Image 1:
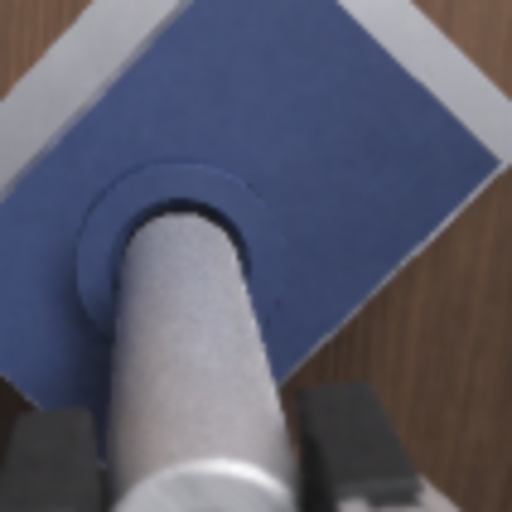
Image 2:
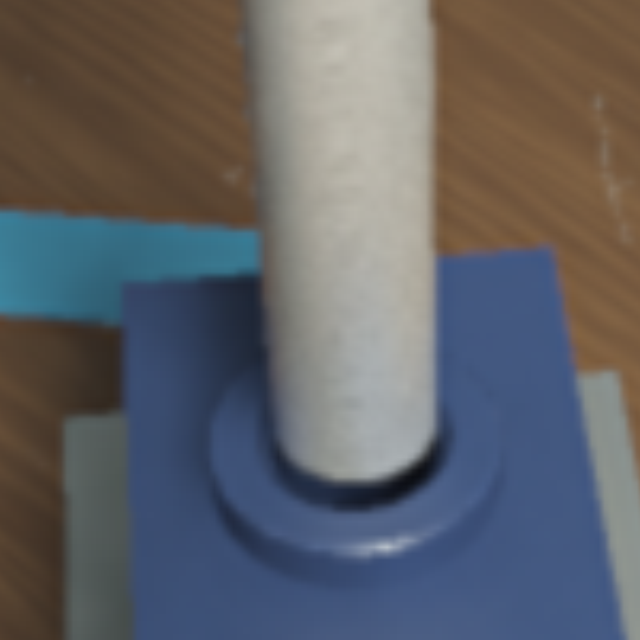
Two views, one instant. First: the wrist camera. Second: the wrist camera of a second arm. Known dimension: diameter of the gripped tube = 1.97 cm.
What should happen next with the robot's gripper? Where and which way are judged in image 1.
It's lined up and straight, so push it straight in.
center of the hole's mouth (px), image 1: (179, 268)
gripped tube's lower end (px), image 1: (179, 271)
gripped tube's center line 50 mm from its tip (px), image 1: (187, 352)
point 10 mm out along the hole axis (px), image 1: (180, 281)
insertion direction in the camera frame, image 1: [0.03, -0.21, 0.98]
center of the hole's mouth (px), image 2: (354, 435)
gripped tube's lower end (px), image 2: (354, 418)
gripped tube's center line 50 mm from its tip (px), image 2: (339, 108)
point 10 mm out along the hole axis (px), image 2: (351, 380)
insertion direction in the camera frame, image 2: [0.05, 0.65, 0.76]
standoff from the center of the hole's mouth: 3.3 mm
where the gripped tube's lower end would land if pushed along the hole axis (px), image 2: (355, 436)
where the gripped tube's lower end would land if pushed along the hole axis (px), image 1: (179, 267)
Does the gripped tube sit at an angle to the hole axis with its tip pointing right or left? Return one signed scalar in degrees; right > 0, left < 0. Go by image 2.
0
